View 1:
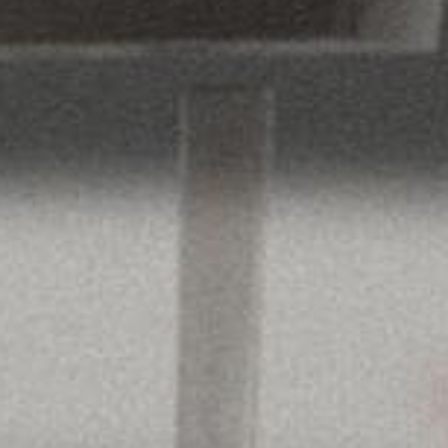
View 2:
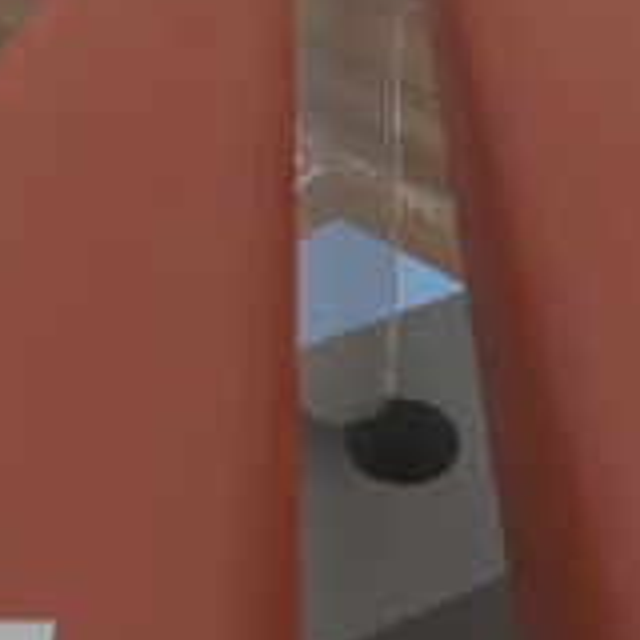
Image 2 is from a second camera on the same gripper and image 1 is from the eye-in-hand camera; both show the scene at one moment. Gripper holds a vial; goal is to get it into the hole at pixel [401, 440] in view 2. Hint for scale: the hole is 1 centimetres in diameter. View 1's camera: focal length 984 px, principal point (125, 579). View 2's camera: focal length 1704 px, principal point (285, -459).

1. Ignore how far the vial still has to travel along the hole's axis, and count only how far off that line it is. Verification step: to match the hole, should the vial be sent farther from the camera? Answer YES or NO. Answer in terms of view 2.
NO
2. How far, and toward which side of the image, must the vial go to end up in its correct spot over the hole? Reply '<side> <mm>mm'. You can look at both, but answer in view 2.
right 5mm
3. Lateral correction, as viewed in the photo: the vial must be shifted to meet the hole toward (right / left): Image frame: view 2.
Right
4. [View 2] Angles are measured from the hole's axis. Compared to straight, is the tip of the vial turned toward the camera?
No
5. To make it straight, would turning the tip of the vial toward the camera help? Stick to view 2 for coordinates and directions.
Yes
